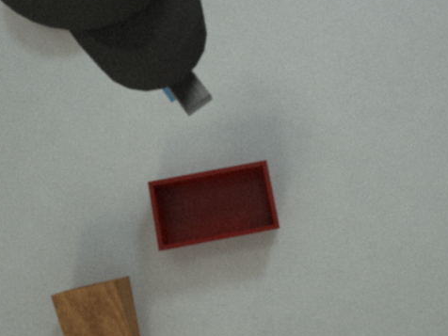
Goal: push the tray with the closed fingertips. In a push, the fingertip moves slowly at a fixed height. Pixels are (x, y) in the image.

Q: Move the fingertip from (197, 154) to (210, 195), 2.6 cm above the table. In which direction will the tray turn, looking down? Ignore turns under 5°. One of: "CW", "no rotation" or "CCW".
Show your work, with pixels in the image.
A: In the image, it goes mostly down.
The center of mass is at (215, 206).
The push's line passes through the center of mass.
Pushing down, through the center of mass, slides it with almost no turn.
Answer: no rotation
